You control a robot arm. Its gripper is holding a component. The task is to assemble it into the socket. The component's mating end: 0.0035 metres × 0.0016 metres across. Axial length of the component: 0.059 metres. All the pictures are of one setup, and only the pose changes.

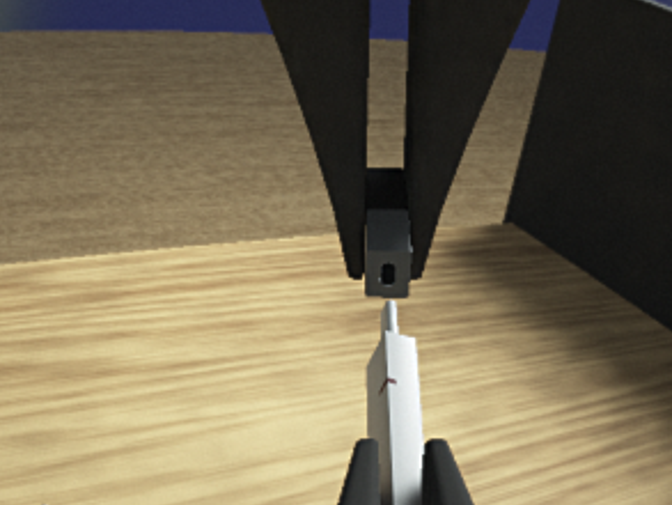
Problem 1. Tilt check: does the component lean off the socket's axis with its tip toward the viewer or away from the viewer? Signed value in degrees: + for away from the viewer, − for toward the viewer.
0

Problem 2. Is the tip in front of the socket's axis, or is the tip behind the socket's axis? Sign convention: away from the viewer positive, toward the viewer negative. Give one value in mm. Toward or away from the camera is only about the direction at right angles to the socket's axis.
+3

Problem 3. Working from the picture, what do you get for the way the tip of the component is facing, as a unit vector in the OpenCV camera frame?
[-0.02, -0.67, 0.75]

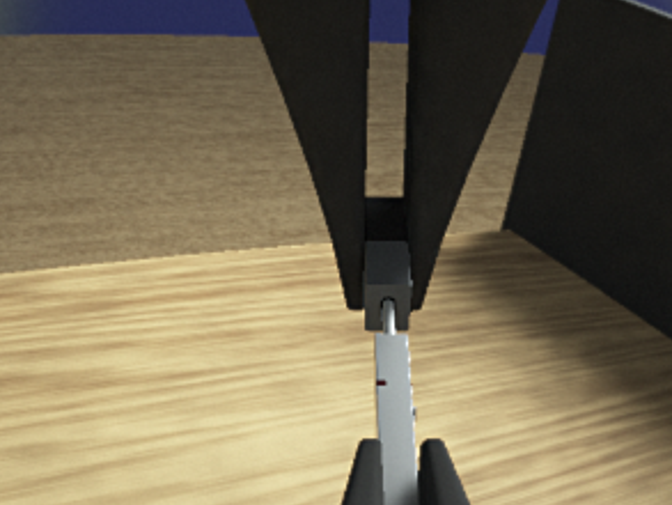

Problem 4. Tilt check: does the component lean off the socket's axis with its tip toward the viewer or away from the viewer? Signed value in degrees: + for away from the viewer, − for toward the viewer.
0

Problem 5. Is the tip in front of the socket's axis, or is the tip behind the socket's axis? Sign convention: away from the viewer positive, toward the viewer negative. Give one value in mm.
0

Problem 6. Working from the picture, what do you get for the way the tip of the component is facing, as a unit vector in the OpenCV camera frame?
[-0.02, -0.67, 0.75]

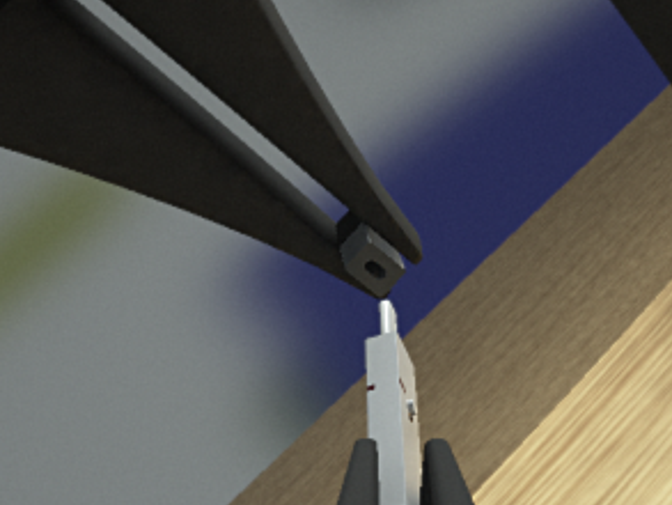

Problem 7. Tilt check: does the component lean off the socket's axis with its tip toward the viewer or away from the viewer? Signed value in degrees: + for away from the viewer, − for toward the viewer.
-14

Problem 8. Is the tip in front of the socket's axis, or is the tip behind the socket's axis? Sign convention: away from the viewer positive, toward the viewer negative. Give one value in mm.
-4

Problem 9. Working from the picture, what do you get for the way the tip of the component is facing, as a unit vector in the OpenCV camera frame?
[-0.02, -0.67, 0.75]

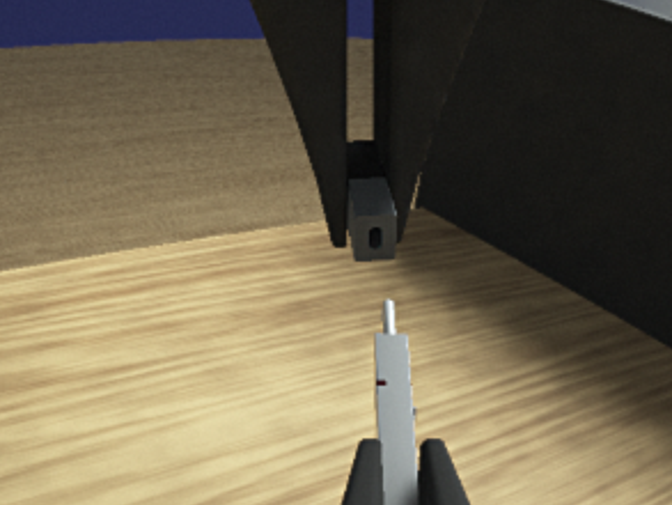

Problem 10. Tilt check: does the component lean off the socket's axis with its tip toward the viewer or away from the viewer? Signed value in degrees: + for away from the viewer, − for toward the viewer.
+2

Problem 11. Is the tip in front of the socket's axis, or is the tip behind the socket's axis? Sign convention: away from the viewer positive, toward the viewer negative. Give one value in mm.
+2

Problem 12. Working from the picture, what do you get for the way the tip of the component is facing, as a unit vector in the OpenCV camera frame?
[-0.02, -0.67, 0.75]

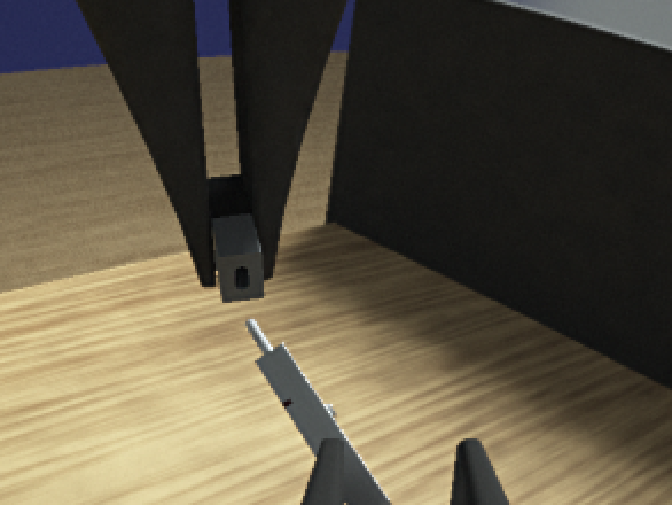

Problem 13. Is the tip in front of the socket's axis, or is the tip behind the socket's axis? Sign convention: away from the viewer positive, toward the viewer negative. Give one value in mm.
+1

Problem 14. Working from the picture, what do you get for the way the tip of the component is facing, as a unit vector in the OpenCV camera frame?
[-0.45, -0.59, 0.68]

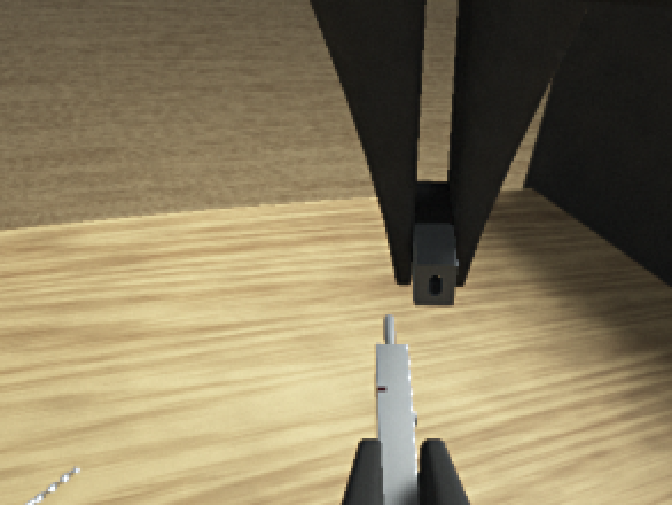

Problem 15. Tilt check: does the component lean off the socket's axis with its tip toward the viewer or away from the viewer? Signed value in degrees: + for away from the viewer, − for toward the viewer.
+7

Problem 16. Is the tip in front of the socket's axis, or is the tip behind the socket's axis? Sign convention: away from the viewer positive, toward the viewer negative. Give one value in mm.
-5

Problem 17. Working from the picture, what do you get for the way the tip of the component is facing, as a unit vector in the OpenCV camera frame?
[-0.01, -0.61, 0.79]

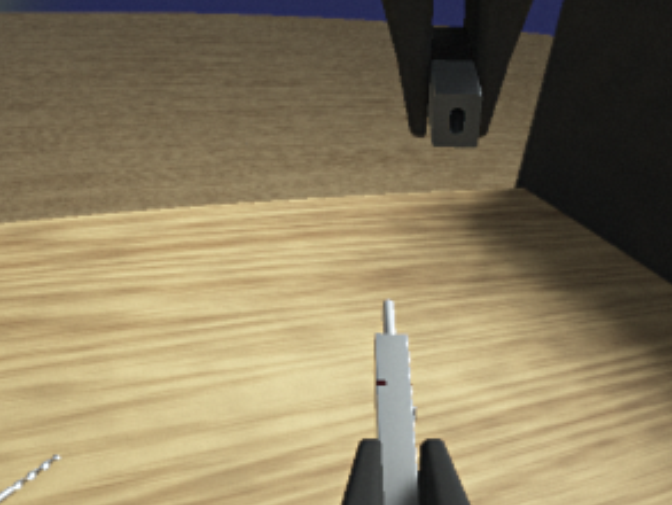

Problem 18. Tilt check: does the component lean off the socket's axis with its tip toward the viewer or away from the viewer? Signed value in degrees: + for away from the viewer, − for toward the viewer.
+1

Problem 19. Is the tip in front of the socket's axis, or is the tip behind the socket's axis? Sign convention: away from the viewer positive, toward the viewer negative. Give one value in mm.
+23

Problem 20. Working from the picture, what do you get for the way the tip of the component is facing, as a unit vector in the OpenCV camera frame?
[-0.02, -0.67, 0.75]

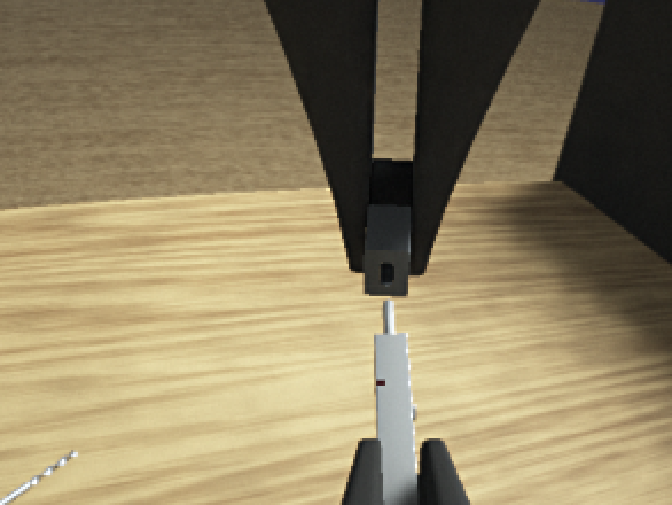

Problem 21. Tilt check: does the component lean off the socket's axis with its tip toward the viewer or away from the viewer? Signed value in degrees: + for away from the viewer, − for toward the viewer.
+4

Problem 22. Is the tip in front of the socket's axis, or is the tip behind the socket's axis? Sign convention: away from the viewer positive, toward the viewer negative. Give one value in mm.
+4

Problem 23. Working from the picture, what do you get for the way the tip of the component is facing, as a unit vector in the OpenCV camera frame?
[-0.02, -0.67, 0.75]
